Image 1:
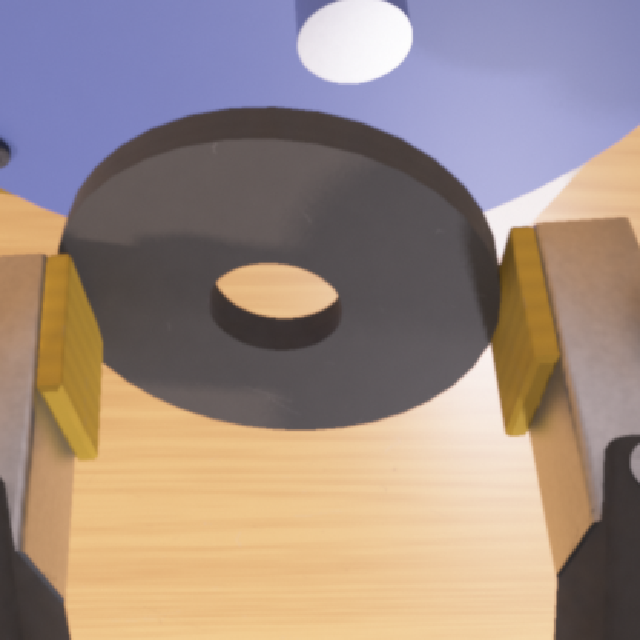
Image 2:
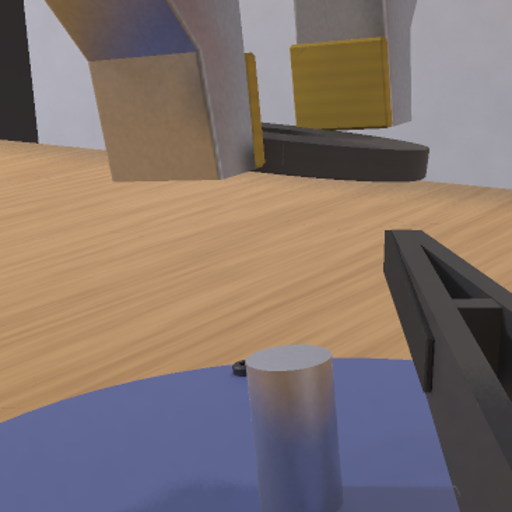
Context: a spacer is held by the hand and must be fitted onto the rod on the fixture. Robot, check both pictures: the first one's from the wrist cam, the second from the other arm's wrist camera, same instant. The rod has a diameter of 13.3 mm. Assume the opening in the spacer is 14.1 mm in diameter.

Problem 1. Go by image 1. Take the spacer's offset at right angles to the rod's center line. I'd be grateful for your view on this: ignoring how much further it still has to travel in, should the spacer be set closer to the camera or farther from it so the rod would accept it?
closer
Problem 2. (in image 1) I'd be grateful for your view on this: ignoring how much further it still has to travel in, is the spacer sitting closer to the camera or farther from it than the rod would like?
farther
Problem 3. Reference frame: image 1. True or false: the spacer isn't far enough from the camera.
False
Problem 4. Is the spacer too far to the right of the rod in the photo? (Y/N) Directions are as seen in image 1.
N
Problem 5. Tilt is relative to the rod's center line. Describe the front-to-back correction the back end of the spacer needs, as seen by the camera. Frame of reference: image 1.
Leaning away from the camera
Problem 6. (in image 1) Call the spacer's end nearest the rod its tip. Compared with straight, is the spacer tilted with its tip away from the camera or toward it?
It's tilted with its tip away from the camera.
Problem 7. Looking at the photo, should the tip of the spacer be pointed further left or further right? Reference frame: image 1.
It should be pointed further left.
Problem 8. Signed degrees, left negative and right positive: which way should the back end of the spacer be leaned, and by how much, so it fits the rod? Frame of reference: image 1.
+6.6°
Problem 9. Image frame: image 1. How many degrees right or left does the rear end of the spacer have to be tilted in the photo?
6.6° right.
